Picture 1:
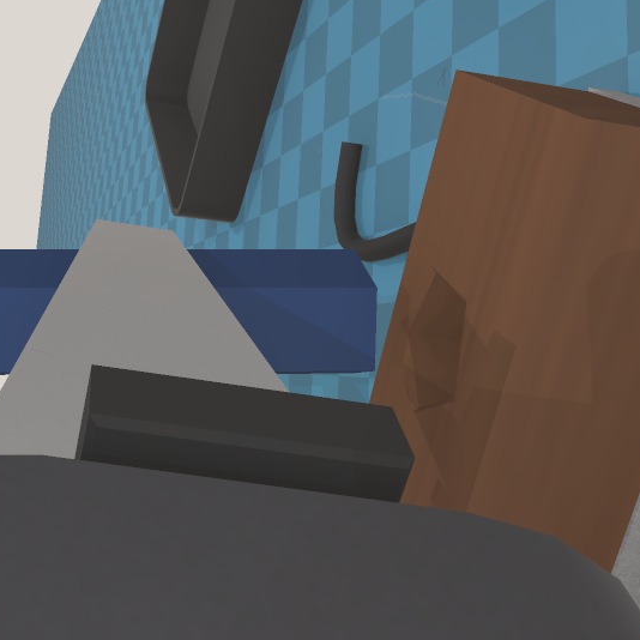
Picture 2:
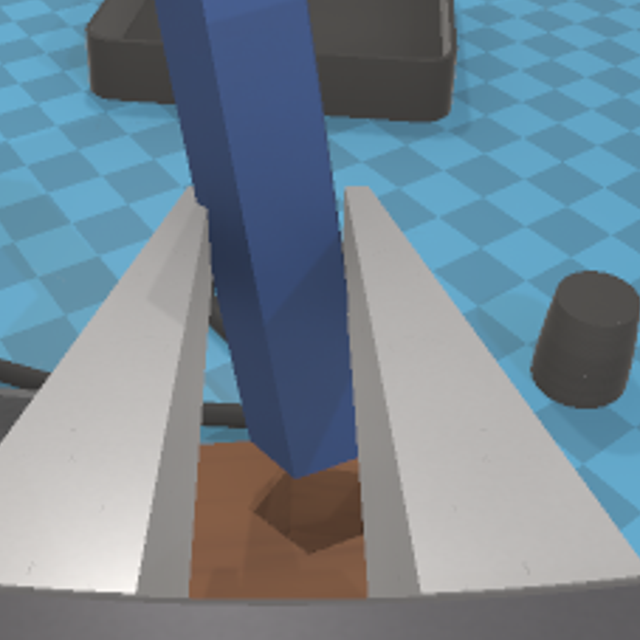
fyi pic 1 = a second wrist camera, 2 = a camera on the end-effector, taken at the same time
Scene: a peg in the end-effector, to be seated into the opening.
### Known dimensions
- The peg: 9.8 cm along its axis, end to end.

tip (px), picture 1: (358, 316)
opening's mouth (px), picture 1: (431, 341)
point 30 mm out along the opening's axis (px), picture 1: (254, 317)
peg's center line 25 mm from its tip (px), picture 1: (215, 316)
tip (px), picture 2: (314, 433)
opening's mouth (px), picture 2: (320, 501)
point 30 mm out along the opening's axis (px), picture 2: (325, 375)
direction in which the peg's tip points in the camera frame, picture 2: [0.15, 0.90, 0.40]
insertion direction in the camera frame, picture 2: [0.00, 0.92, 0.39]
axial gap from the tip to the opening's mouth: 10.1 mm
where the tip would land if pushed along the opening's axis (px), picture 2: (312, 472)
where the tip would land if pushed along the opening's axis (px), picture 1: (414, 324)
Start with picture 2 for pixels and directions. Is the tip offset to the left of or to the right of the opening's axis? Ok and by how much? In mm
left, 1.6 mm
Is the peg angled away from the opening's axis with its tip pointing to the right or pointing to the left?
right
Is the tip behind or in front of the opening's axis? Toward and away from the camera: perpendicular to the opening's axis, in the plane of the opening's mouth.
behind
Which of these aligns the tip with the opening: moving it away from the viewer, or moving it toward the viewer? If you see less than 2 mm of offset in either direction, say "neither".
toward
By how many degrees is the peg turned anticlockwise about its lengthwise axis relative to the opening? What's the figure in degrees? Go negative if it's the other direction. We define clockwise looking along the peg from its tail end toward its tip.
-7
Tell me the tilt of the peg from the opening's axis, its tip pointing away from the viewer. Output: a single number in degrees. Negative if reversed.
2
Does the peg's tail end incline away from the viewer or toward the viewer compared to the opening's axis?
toward
